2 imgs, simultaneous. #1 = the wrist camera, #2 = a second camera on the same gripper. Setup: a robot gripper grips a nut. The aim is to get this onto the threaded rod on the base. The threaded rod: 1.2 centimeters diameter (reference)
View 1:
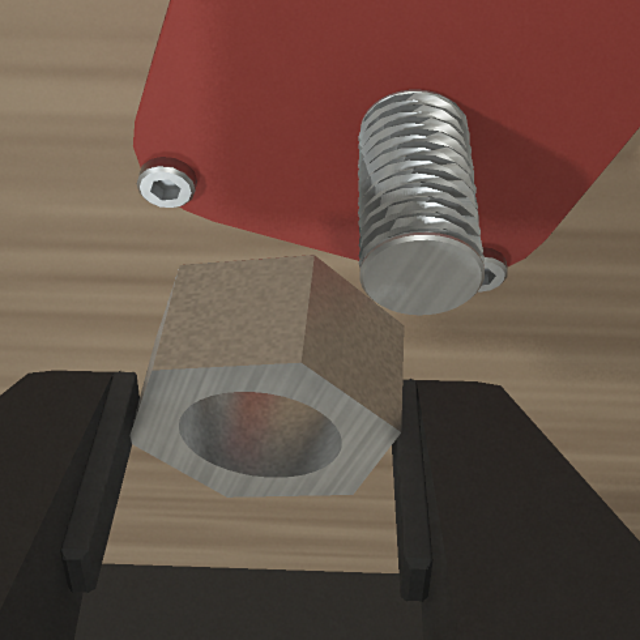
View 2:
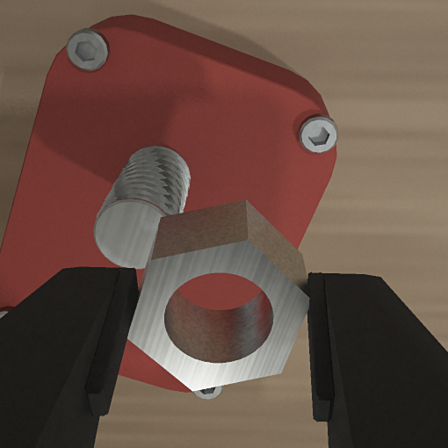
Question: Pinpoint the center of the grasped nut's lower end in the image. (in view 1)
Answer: (276, 330)
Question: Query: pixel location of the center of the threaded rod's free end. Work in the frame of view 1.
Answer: (422, 279)
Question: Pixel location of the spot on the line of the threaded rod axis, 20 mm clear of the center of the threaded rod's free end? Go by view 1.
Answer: (434, 484)
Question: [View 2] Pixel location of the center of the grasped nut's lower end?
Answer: (220, 270)
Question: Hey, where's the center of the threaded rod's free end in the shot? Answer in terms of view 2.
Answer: (133, 236)
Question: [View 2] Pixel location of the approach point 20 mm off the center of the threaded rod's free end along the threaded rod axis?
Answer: (96, 327)
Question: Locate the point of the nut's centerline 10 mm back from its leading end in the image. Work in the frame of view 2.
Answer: (219, 318)
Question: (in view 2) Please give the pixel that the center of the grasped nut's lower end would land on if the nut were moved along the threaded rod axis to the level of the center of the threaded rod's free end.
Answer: (223, 243)
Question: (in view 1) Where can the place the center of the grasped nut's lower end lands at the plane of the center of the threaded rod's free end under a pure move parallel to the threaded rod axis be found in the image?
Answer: (281, 268)
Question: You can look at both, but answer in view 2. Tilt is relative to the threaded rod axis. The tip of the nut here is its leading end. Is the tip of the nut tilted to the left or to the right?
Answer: The tip is tilted to the left.
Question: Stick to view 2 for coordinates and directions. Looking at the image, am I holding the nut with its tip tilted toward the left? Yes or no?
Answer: Yes
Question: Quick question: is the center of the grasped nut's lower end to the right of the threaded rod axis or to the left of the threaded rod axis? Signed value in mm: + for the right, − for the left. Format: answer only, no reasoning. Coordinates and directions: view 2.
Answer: 12.7
